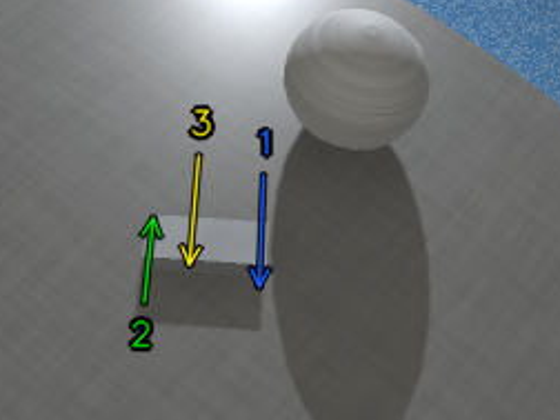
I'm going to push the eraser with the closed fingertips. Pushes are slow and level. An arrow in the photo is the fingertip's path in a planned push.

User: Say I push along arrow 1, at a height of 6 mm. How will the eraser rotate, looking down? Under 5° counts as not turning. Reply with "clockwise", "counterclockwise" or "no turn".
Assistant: clockwise

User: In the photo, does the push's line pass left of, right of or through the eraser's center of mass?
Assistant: Right of it

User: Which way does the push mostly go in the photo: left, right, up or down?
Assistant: down

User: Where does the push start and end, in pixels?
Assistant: From [263, 174] to [259, 286]
